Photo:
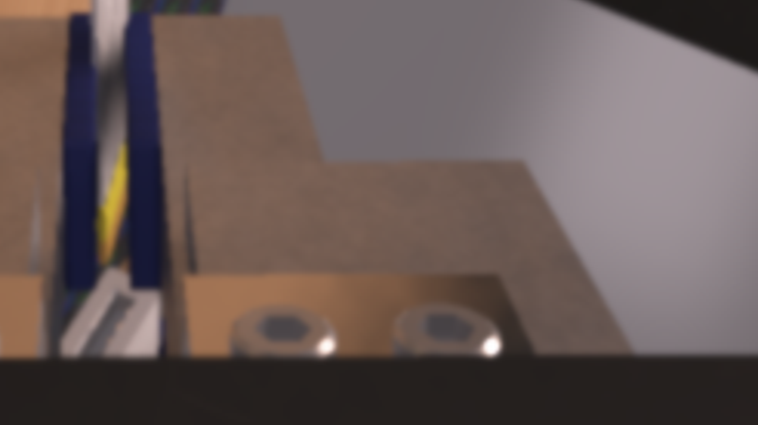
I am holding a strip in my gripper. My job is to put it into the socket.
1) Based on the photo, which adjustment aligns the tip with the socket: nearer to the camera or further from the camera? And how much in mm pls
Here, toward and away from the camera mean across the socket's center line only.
0.5 mm nearer

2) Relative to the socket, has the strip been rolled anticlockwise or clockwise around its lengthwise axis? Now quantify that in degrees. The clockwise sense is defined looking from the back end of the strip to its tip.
16° anticlockwise

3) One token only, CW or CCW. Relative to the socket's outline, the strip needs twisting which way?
CW

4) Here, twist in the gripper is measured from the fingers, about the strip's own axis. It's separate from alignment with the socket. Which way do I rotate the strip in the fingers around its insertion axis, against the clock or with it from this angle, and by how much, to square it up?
Against the clock, 15°

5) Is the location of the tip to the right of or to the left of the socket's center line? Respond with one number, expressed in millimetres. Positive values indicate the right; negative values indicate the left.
1.7

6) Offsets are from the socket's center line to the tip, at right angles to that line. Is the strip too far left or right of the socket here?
right
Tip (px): [115, 221]
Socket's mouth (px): [100, 334]
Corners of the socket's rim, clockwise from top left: [117, 290], [133, 299], [82, 381], [65, 371]
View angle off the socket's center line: 28°
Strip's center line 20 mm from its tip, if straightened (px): [114, 100]
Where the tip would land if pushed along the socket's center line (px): [116, 330]
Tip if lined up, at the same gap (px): [97, 226]
